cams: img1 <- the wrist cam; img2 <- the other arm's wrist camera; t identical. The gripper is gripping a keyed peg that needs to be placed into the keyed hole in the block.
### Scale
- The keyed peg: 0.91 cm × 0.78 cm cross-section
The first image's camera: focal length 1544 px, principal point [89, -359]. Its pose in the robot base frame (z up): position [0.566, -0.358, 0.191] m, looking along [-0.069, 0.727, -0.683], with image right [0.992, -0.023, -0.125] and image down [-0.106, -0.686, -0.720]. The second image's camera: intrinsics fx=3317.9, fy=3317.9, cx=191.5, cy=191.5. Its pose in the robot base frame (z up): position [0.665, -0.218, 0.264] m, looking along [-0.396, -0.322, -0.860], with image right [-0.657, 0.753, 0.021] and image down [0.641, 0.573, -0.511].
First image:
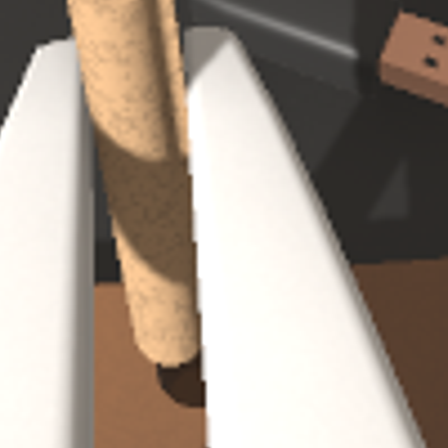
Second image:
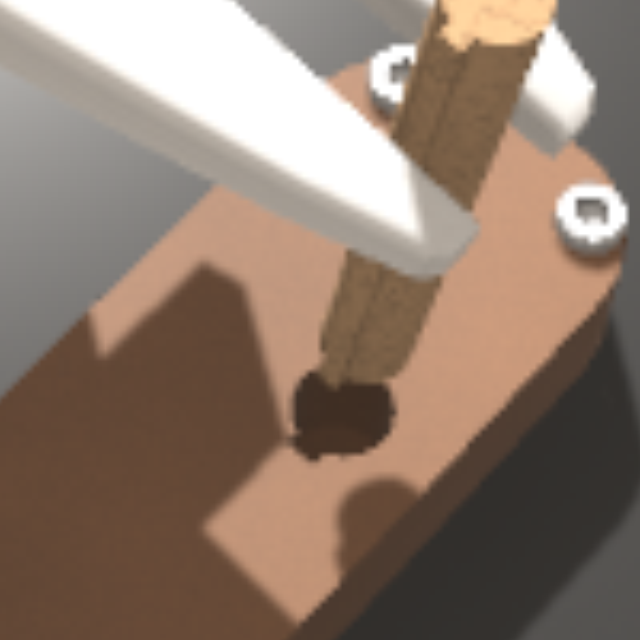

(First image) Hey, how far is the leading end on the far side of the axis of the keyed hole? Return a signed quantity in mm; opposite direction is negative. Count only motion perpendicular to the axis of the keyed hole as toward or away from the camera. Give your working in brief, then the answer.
The first image: leading end at [170, 329], keyed hole at [195, 366]
The second image: leading end at [366, 340], keyed hole at [343, 408]
Let g be the gap along the axis, d the offset away from the first image's camera, and s the offset to the right in the first image
s ≈ -1.8 mm
In the first image it looks 4.0 mm out along the axis: 0.37 g + 0.93 d + 0.01 s = 4.0
In the second image it looks 5.8 mm out along the axis: 0.46 g - 0.38 d - 0.81 s = 5.8
Solving: g = 9.8 mm, d = 0.4 mm
Final answer: +0.4

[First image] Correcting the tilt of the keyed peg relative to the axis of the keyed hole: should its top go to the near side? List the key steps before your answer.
If it were straight, the keyed peg would be seen about 23° from end-on
It's seen about 29° from end-on
Its top leans 29 - 23 = 6° to the far side, so its leading end points to the near side
Final answer: yes

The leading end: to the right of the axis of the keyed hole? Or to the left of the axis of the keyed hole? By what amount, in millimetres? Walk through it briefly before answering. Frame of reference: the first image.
Leading end at [170, 329], keyed hole at [195, 366]
Gap along the axis ≈ 9.9 mm
Pushed straight in, it lands at [178, 365]
Its miss has a component of 16.5 px left
Scale that way ≈ 8.93 px/mm
Offset = 16.5 / 8.93 = 1.8 mm
Final answer: 1.8 mm left
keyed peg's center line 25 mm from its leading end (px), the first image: [147, 194]
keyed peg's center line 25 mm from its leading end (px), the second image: [416, 208]
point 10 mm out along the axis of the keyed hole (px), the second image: [350, 353]
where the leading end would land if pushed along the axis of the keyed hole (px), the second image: [358, 395]

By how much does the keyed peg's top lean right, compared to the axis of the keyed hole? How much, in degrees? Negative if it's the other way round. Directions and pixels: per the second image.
+5

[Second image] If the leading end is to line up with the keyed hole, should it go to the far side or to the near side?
near side

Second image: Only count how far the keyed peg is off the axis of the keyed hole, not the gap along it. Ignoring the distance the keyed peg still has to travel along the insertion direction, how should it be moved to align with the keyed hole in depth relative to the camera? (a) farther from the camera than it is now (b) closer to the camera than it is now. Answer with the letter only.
b
